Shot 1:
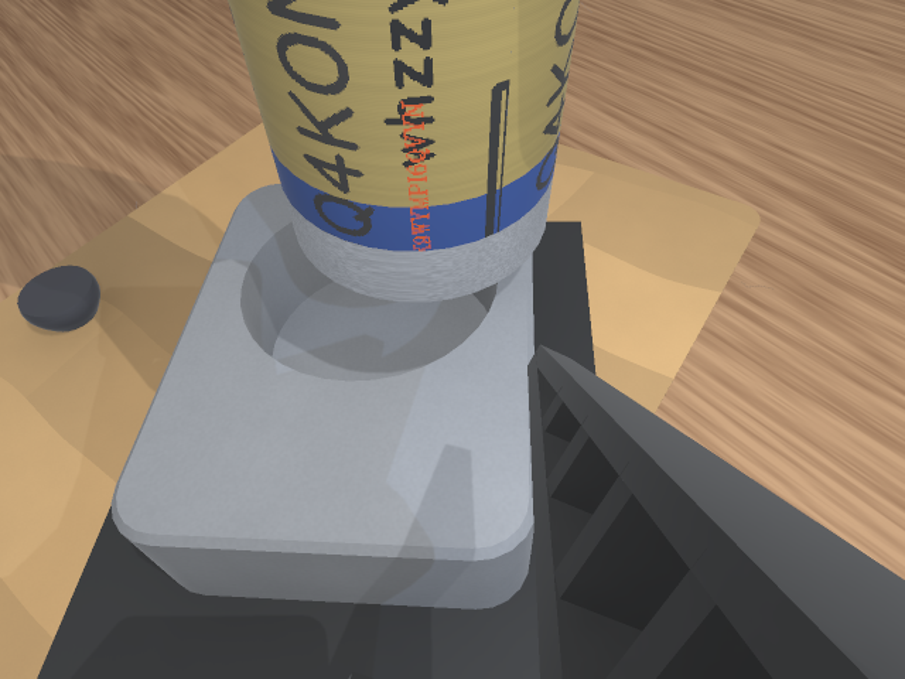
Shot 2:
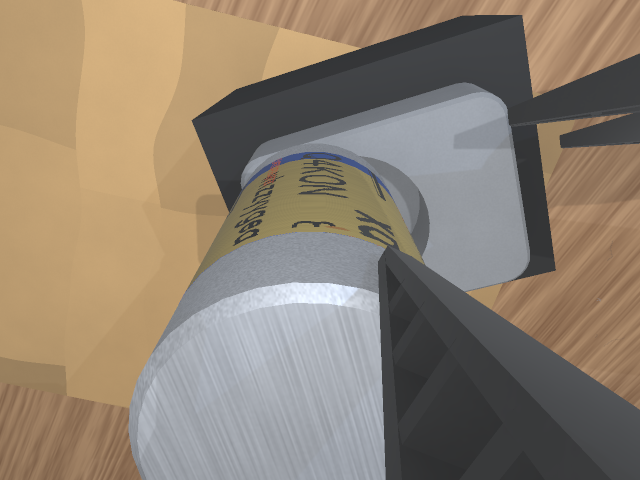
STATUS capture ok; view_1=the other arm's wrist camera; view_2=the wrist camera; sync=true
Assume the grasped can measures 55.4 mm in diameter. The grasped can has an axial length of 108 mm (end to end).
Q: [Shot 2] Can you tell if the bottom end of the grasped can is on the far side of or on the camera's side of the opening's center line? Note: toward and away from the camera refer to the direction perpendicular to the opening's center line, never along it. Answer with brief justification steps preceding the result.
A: Shot 2: leading end at [315, 220], opening at [352, 230]
Shot 1: leading end at [421, 211], opening at [369, 276]
Let g be the gap along the axis, d the offset away from shot 2's camera, and s the offset to the right in shot 2
s ≈ -13.5 mm
In shot 2 it looks -4.3 mm out along the axis: 0.4 g + 0.91 d + 0.08 s = -4.3
In shot 1 it looks 11.8 mm out along the axis: 0.72 g + 0.39 d - 0.57 s = 11.8
Solving: g = 10.0 mm, d = -7.9 mm
=> Camera's side
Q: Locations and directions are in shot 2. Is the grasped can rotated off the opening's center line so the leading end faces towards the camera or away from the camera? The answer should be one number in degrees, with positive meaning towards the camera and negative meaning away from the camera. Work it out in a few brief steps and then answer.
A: If it were straight, the grasped can would be seen about 22° from end-on
It's seen about 19° from end-on
Its rear end leans 22 - 19 = 3° towards the camera, so its leading end points away from the camera
=> -3
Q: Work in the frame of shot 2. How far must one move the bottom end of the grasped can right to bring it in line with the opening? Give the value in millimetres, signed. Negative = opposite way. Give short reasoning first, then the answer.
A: Leading end at [315, 220], opening at [352, 230]
Gap along the axis ≈ 9.8 mm
Pushed straight in, it lands at [316, 210]
Its miss has a component of 36.2 px left
Scale that way ≈ 2.67 px/mm
Offset = 36.2 / 2.67 = 13.6 mm
=> 13.6
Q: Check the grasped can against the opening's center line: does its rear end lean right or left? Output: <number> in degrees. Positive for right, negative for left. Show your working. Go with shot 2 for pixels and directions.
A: Leading end at [315, 220]
50 mm back along its center line: [313, 283]
If it were straight, that would be at [306, 293]
The difference has a component of 7.0 px right
At about 3.84 px/mm, that's 7.0 / 3.84 = 1.8 mm
Its rear end leans asin(1.8 / 50) = 2° that way, so its leading end points left
=> 2
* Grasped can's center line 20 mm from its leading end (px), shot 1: [416, 135]
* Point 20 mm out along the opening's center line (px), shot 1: [354, 205]
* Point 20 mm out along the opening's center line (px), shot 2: [353, 254]
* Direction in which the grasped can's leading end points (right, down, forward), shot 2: [0.00, -0.36, 0.93]
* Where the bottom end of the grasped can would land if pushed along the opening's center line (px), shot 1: [424, 244]
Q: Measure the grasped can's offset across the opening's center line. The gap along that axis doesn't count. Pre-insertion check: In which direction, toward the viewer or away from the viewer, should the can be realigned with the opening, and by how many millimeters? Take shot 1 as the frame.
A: Toward the viewer, 7.7 mm
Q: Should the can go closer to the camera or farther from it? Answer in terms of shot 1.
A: Closer
